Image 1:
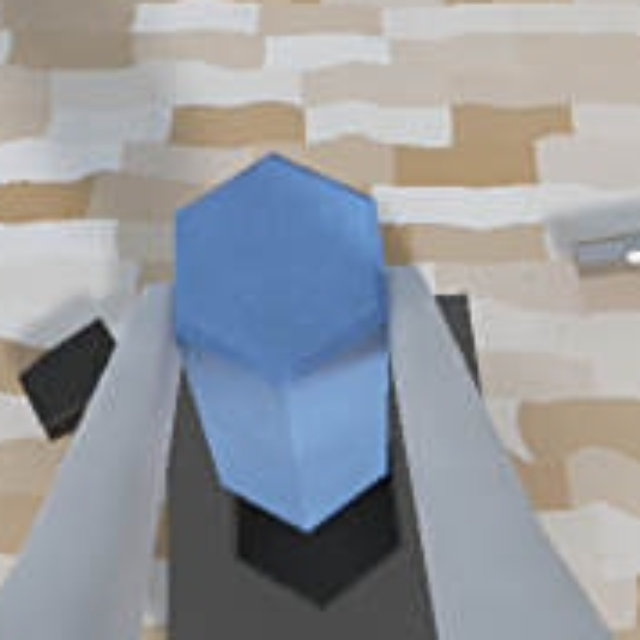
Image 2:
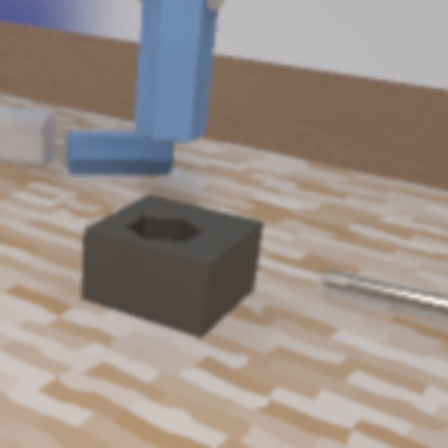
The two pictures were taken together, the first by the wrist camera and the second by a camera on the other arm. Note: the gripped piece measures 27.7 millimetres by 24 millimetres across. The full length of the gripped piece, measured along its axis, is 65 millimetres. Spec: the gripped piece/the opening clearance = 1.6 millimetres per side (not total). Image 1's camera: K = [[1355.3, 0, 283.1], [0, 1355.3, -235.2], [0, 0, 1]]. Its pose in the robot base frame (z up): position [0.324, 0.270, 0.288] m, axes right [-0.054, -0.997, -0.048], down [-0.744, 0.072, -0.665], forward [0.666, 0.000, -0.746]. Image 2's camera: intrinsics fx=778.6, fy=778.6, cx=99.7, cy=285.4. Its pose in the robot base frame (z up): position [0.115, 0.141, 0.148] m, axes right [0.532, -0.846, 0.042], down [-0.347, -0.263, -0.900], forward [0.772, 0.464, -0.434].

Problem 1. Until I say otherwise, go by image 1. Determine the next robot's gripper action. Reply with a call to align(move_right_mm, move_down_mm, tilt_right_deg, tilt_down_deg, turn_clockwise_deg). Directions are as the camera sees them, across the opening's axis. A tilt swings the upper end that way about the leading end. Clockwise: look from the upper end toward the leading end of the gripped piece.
align(0.9, 0.0, 0, 0, 0)
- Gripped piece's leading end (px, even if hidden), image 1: (301, 430)
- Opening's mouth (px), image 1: (315, 496)
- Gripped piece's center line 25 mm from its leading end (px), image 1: (293, 375)
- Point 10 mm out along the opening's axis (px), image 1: (313, 480)
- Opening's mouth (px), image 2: (164, 227)
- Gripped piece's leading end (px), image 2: (170, 135)
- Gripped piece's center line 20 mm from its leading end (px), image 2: (174, 83)
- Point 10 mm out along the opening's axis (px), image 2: (166, 204)
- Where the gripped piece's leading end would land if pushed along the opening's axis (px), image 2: (162, 226)
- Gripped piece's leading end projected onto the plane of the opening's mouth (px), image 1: (309, 497)
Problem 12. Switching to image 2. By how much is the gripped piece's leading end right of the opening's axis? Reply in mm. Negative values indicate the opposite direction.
-0.8
